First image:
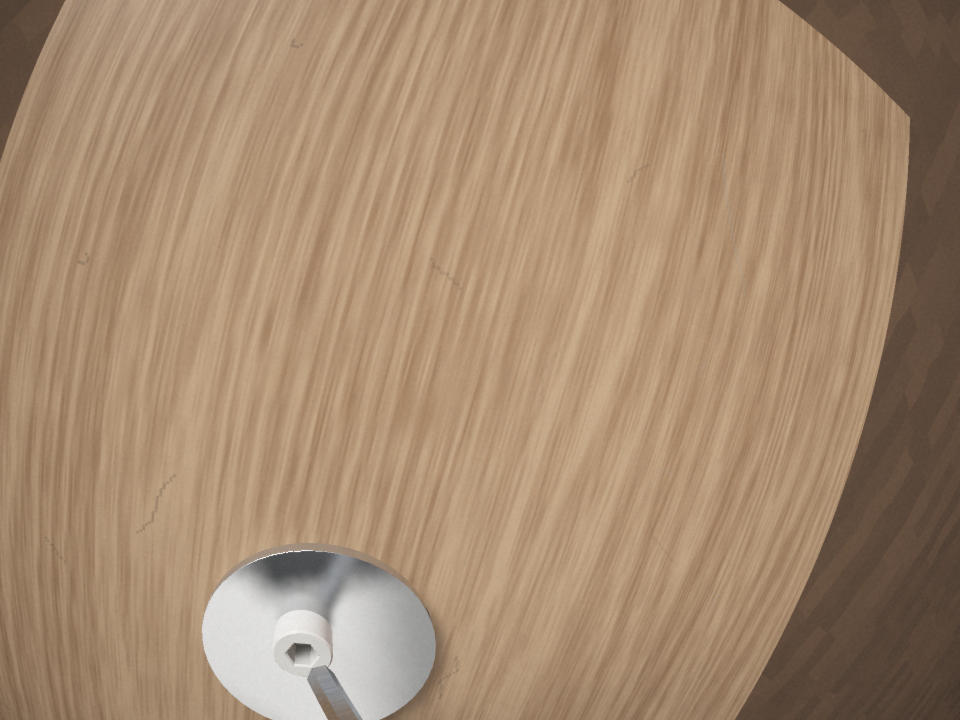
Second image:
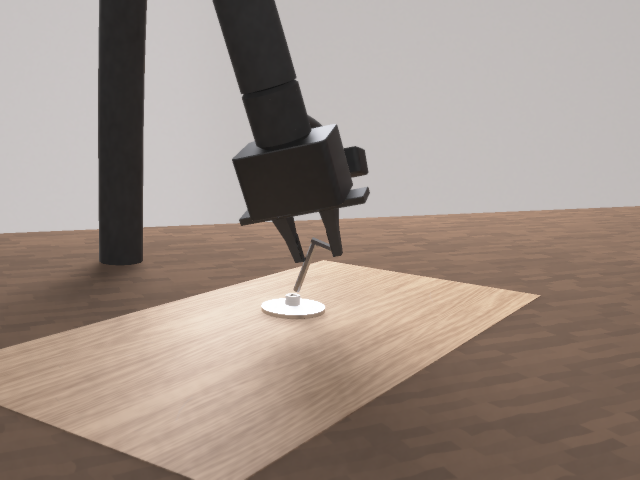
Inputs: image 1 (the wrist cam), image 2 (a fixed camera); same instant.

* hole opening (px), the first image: (302, 655)
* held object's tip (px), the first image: (319, 675)
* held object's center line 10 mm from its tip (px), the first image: (336, 704)
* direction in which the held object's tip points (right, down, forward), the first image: [-0.53, -0.05, 0.84]
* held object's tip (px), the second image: (296, 291)
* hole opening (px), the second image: (292, 295)
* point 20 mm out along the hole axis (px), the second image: (293, 271)
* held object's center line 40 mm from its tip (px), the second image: (313, 245)
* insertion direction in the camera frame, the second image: [-0.04, 0.98, 0.17]
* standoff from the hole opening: 4.0 mm
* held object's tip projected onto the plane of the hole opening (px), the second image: (295, 296)
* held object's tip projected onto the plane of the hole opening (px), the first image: (319, 662)

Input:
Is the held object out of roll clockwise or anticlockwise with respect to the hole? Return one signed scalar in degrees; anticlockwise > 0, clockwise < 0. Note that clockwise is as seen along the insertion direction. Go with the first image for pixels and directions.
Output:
10

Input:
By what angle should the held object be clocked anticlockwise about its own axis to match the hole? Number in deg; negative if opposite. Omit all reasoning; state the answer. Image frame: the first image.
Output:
-10

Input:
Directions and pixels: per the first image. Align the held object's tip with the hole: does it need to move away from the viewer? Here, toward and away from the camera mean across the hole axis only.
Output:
no

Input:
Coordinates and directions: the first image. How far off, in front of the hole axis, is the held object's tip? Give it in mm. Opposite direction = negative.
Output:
-1.6

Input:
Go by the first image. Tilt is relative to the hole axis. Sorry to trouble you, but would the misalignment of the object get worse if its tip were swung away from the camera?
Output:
Yes

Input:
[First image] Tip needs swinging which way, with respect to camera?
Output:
Toward the camera.

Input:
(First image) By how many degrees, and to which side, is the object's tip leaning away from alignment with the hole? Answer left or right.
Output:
17 degrees, left

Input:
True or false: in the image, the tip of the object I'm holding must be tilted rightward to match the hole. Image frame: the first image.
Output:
True

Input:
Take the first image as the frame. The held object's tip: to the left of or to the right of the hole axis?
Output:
right

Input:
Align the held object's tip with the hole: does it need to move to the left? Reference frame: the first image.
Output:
yes
